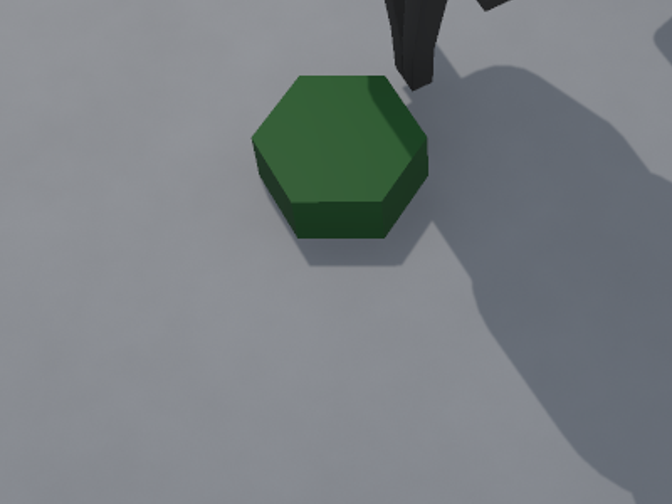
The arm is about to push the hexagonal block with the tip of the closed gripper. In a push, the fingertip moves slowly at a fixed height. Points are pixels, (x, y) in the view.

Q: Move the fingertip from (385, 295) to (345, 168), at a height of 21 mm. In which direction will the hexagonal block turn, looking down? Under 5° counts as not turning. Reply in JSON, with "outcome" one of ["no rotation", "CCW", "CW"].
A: {"outcome": "no rotation"}
